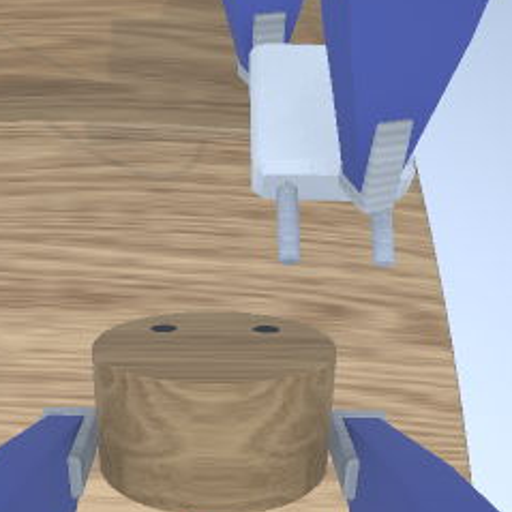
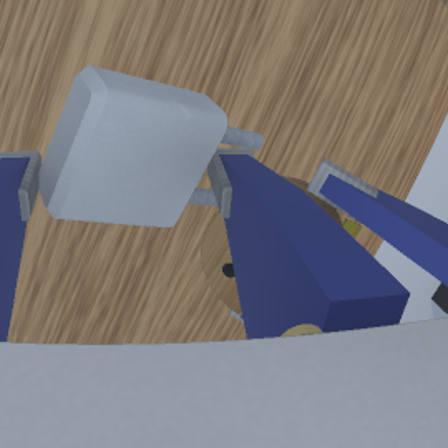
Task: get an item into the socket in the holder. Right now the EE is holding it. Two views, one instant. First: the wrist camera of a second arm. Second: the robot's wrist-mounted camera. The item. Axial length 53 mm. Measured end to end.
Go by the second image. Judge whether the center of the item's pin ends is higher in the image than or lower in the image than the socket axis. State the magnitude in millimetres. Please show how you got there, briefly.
Tip at (241, 171), socket at (243, 246)
Gap along the axis ≈ 11.2 mm
Pushed straight in, it lands at (253, 163)
Its miss has a component of 83.9 px toward the top of the picture
Scale that way ≈ 3.25 px/mm
Offset = 83.9 / 3.25 = 25.8 mm
Answer: Higher, 25.8 mm

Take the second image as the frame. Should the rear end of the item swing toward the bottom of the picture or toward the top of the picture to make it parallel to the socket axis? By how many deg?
Down, 13 deg

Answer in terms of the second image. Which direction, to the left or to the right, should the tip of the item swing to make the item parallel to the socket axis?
Left
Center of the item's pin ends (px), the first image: (337, 262)
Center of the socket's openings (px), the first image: (215, 328)
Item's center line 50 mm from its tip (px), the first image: (323, 67)
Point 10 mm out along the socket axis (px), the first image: (215, 275)
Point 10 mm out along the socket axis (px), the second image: (233, 258)
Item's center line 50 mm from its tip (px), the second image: (72, 143)
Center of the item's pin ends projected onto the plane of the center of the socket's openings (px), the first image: (334, 317)
